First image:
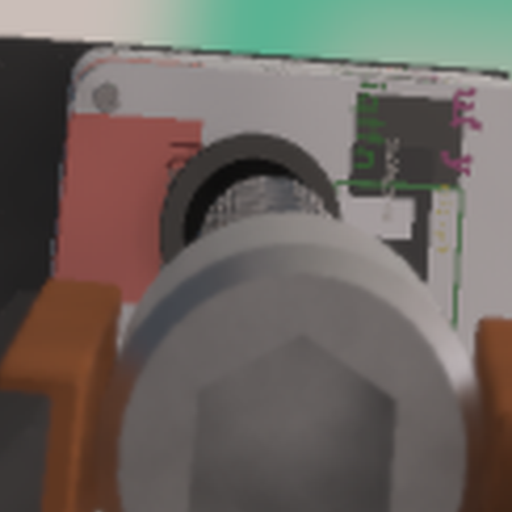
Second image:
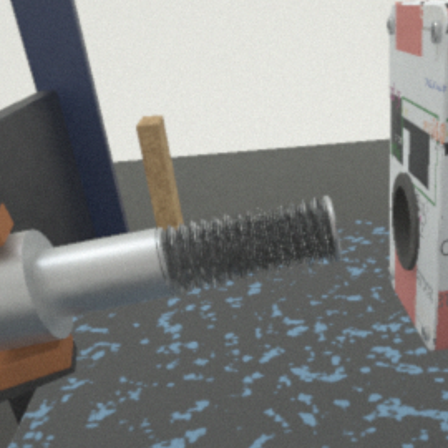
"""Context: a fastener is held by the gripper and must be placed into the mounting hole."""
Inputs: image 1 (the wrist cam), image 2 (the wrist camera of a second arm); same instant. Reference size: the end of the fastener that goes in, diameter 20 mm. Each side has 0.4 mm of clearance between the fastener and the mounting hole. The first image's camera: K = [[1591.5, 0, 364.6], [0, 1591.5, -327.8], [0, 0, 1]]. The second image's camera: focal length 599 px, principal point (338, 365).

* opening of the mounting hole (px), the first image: (251, 229)
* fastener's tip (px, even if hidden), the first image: (267, 248)
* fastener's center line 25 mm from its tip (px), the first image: (271, 279)
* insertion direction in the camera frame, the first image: [-0.18, 0.19, 0.97]
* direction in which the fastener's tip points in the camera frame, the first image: [-0.08, 0.20, 0.98]
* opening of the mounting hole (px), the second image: (401, 222)
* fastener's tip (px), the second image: (334, 228)
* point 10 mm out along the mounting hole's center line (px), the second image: (368, 225)
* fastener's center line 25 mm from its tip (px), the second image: (249, 245)
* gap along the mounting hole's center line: 20.0 mm
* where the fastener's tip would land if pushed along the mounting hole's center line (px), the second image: (401, 222)
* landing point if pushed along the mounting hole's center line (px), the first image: (251, 227)
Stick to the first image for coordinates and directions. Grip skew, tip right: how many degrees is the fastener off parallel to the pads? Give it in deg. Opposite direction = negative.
-3
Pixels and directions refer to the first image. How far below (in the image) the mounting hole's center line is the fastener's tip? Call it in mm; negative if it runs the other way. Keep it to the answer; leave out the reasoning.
-0.2
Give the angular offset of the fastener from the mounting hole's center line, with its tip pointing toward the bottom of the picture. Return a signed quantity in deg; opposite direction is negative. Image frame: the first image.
0
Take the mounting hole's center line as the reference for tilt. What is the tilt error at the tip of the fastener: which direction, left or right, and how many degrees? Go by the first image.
Right, 6°
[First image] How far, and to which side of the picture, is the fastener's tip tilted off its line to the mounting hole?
6° to the right
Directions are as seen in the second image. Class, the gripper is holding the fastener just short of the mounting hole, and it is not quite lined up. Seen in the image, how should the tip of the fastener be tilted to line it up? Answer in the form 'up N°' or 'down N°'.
down 5°
